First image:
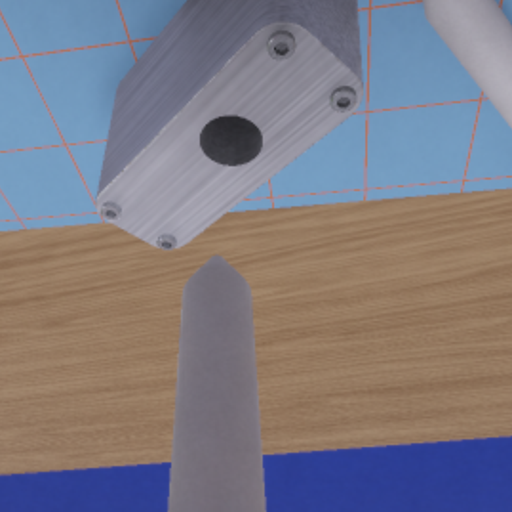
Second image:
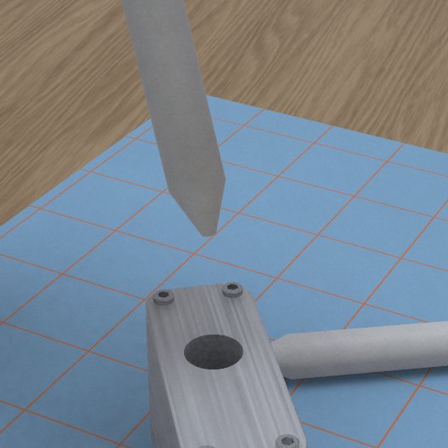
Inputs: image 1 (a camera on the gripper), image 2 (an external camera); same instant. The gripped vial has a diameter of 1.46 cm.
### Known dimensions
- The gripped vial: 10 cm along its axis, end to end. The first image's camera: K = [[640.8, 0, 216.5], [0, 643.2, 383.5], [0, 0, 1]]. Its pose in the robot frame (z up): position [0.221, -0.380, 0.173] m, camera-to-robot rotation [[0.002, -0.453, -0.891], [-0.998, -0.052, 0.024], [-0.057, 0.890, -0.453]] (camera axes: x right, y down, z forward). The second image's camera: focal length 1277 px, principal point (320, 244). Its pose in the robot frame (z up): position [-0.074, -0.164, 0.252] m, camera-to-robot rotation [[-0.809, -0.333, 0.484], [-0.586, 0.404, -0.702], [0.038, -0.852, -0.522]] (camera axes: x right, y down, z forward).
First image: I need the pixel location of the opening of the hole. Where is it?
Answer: (231, 141)

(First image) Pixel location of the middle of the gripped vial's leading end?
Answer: (216, 262)

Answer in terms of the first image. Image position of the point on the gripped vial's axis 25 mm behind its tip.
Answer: (216, 333)

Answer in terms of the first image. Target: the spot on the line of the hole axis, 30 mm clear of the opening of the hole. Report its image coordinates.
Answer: (224, 236)

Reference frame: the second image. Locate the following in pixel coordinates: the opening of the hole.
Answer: (213, 351)

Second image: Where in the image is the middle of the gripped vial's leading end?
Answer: (209, 234)

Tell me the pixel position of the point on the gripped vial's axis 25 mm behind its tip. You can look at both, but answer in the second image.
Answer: (186, 139)

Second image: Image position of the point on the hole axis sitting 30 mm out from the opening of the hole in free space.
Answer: (212, 256)

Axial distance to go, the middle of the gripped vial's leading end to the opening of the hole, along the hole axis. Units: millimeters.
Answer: 37.4 mm

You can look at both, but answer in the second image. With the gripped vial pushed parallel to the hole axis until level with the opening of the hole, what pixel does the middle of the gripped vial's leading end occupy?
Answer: (210, 354)

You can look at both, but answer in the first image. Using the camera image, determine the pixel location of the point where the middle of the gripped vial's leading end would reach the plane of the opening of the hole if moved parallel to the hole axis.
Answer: (225, 141)

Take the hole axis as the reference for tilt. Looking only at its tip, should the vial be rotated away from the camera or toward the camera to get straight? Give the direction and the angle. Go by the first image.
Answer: Toward the camera, 19°

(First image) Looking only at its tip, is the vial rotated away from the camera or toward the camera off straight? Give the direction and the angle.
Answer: Away from the camera, 19°

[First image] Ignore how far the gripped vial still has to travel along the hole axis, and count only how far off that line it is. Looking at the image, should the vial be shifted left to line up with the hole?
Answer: No

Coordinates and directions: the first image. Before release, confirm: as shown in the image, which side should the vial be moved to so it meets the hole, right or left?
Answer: Right

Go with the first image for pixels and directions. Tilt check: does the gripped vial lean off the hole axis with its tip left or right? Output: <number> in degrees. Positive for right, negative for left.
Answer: -2

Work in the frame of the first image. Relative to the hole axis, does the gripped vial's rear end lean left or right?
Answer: right
